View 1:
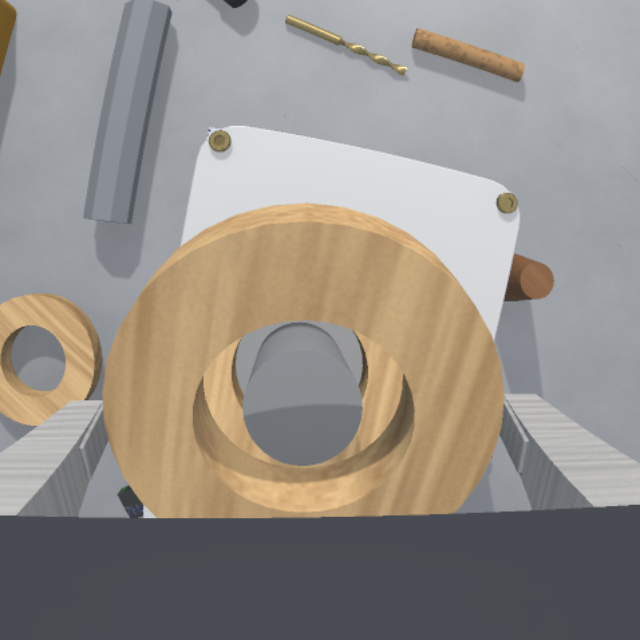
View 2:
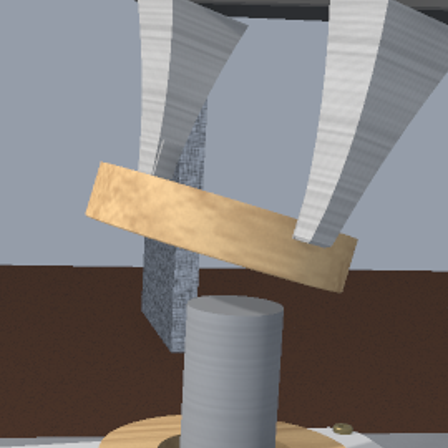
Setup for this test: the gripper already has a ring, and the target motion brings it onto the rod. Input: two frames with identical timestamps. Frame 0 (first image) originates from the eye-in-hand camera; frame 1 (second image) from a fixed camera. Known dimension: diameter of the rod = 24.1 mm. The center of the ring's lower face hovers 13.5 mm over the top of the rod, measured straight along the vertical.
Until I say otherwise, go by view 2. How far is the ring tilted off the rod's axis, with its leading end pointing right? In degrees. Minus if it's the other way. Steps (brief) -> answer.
Leading end at (212, 253)
10 mm back along its center line: (224, 214)
If it were straight, that would be at (215, 212)
The difference has a component of 9.7 px right
At about 4.11 px/mm, that's 9.7 / 4.11 = 2.4 mm
Its rear end leans asin(2.4 / 10) = 14° that way, so its leading end points left
Final answer: -14

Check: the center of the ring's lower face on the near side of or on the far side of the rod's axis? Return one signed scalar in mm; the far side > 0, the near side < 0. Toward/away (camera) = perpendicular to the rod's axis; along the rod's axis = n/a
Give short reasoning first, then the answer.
View 2: leading end at (212, 253), rod at (235, 305)
View 1: leading end at (303, 385), rod at (302, 409)
Let g be the gap along the axis, d the offset away from view 2's camera, and s the offset to the right in view 2
s ≈ -6.3 mm
In view 2 it looks 12.3 mm out along the axis: 0.98 g + 0.21 d = 12.3
In view 1 it looks 0.4 mm across the axis (right is positive): 0.8 d - 0.6 s = 0.4
Solving: g = 13.5 mm, d = -4.2 mm
Final answer: -4.2

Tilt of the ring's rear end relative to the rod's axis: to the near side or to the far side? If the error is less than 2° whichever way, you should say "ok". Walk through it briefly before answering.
If it were straight, the ring would be seen about 80° from end-on
It's seen about 88° from end-on
Its rear end leans 88 - 80 = 8° to the far side, so its leading end points to the near side
Final answer: Far side
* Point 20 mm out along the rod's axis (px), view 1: (305, 436)
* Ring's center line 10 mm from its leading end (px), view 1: (303, 413)
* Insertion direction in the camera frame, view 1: [-0.03, -0.27, 0.96]
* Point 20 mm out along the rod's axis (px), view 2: (239, 225)
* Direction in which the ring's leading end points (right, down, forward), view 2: [-0.29, 0.96, 0.02]
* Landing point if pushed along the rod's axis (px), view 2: (210, 307)
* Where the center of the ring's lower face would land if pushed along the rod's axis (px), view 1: (301, 371)
